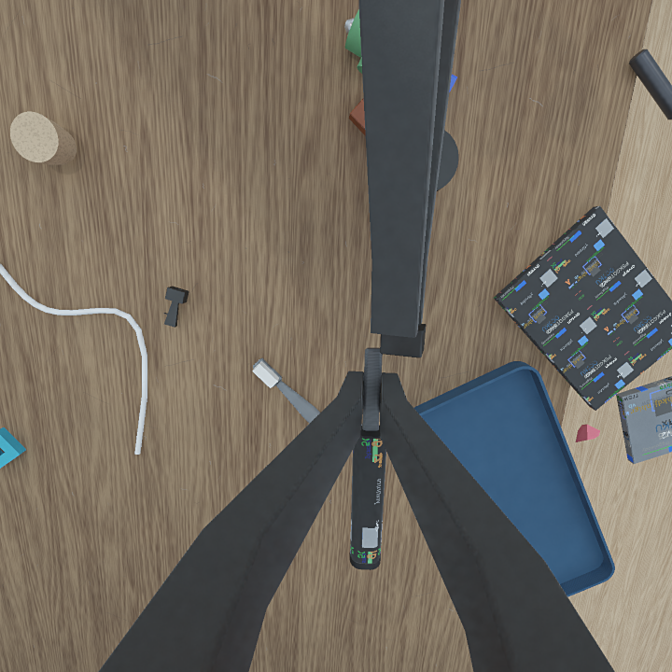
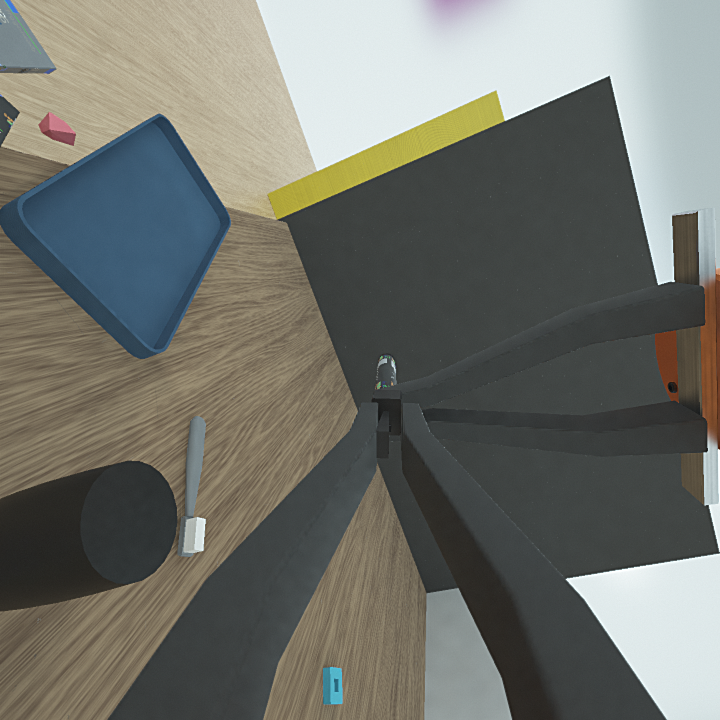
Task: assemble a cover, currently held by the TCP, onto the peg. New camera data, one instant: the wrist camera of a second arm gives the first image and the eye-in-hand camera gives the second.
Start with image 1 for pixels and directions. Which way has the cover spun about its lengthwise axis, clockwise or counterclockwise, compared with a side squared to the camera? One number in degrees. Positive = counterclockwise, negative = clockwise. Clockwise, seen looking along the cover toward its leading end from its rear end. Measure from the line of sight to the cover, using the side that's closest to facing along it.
-8
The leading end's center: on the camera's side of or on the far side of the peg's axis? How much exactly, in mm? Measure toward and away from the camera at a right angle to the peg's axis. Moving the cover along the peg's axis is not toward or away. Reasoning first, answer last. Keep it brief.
Image 1: leading end at (402, 351), peg at (373, 348)
Image 2: leading end at (387, 407), peg at (384, 432)
Let g be the gap along the axis, d the offset away from image 1's camera, and s the offset to the right in image 1
s ≈ 10.3 mm
In image 1 it looks -0.7 mm out along the axis: 0.94 g + 0.35 d - 0.01 s = -0.7
In image 2 it looks 0.9 mm across the axis (right is positive): -0.98 d - 0.2 s = 0.9
Solving: g = 0.5 mm, d = -3.0 mm
Answer: camera's side, 3.0 mm
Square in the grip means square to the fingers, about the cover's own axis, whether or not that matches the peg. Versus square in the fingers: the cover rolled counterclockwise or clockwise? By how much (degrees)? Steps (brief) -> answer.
Across its leading end, its midline runs from (382, 349) to (422, 353)
Square in the fingers, that would run from (382, 349) to (422, 353)
So it's rolled about 0°
Answer: 0°
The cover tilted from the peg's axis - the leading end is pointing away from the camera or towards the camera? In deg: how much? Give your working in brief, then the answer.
If it were straight, the cover would be seen about 69° from end-on
It's seen about 72° from end-on
Its rear end leans 72 - 69 = 3° away from the camera, so its leading end points towards the camera
Answer: towards, 3°
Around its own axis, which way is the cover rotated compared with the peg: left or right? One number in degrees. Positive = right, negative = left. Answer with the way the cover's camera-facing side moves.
-15
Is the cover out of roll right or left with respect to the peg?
left
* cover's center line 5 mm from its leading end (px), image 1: (403, 338)
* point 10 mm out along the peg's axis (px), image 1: (374, 322)
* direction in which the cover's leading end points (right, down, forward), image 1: [-0.01, 0.96, 0.27]
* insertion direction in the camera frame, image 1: [-0.01, 0.95, 0.32]
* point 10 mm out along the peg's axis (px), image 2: (384, 443)
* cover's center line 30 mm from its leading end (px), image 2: (382, 442)
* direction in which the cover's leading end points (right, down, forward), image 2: [0.12, -0.27, 0.96]
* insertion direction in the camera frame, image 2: [0.07, -0.25, 0.96]
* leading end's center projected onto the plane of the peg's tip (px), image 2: (387, 406)
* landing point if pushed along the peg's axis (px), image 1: (402, 352)
